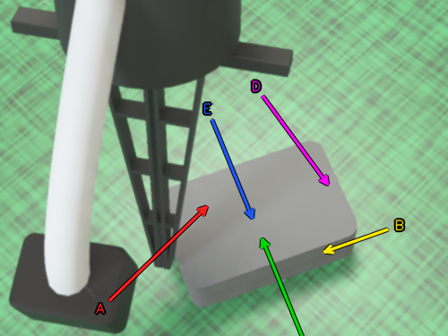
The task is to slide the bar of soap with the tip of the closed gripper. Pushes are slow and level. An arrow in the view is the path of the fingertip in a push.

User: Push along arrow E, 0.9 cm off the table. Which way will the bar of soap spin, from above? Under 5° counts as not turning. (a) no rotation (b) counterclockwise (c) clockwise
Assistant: a

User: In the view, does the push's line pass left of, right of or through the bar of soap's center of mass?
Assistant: Through it

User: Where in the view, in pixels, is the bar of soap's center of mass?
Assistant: (257, 222)

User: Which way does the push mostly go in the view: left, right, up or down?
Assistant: down

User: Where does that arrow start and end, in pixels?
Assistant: From (212, 120) to (252, 217)
